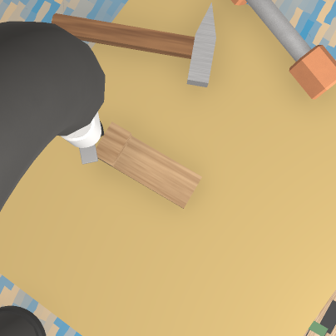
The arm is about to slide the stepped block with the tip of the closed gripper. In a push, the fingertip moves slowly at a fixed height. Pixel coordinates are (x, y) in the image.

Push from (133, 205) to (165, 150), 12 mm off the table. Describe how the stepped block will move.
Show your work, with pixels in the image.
In the image, it goes mostly up.
The center of mass is at (139, 161).
The push's line passes right of the center of mass.
Pushing up, right of the center of mass, turns it counterclockwise.
Answer: It slides, and turns counterclockwise by about 50° (seen from above).
